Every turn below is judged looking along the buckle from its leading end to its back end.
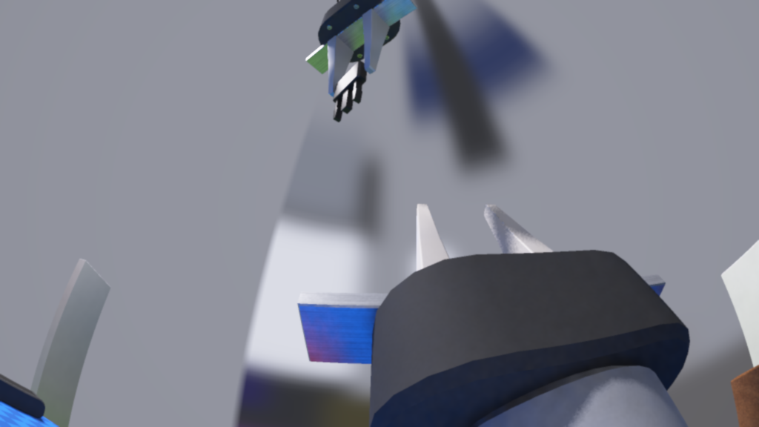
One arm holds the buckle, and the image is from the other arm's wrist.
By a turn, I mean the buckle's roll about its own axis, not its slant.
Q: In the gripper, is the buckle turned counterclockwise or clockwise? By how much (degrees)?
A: counterclockwise, 10 degrees
